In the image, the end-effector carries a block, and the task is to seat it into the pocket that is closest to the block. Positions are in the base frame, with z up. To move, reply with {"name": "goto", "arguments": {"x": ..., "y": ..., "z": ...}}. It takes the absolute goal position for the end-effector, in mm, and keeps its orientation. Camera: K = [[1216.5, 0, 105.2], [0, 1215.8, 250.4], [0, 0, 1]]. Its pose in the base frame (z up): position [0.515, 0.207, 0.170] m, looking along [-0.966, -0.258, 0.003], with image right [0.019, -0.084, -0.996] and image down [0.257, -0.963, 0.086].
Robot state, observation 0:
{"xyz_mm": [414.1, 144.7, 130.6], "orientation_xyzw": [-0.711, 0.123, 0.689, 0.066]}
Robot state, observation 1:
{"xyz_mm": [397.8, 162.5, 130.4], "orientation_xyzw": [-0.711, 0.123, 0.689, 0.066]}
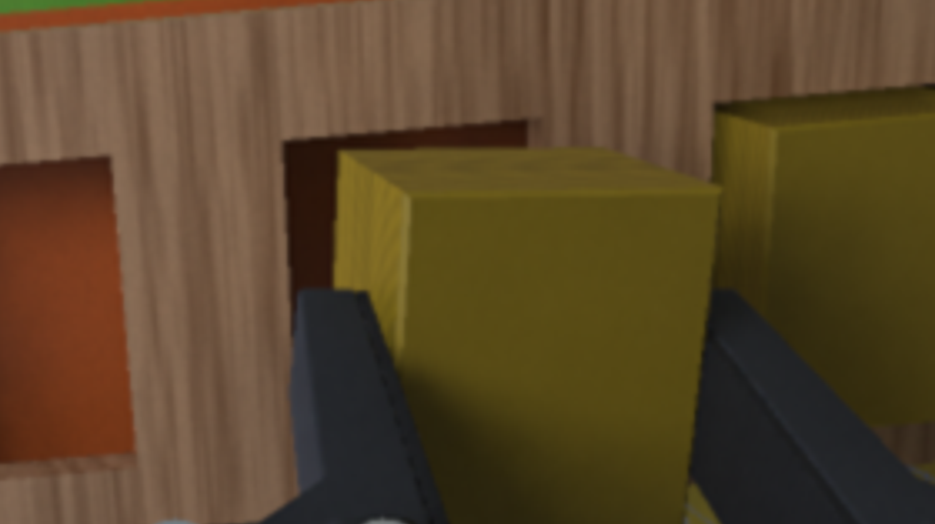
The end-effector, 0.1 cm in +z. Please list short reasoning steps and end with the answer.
Now at [397.8, 162.5, 130.4]
Move by [0.0, 0.0, 1.0]
x: 397.8 + 0.0 = 397.8
y: 162.5 + 0.0 = 162.5
z: 130.4 + 1.0 = 131.4
Answer: {"name": "goto", "arguments": {"x": 397.8, "y": 162.5, "z": 131.4}}
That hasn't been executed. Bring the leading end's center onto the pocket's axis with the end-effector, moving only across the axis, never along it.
{"name": "goto", "arguments": {"x": 397.8, "y": 160.0, "z": 130.3}}
